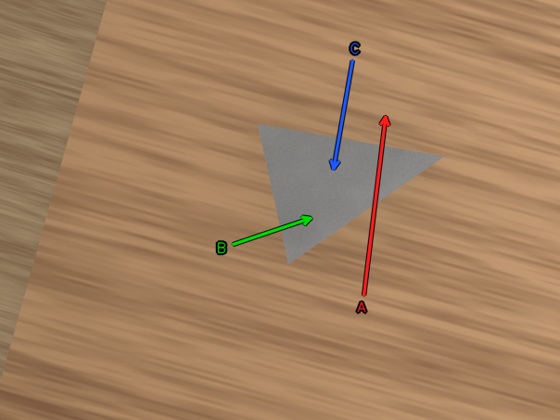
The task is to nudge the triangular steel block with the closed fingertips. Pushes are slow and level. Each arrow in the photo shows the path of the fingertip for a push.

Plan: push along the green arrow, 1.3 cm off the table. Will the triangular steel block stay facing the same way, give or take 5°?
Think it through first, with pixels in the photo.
The push goes from (233, 244) to (310, 218).
In the photo, it goes mostly right.
The center of mass is at (331, 181).
The push's line passes below the center of mass.
Pushing right, below the center of mass, turns it counterclockwise.
Answer: No
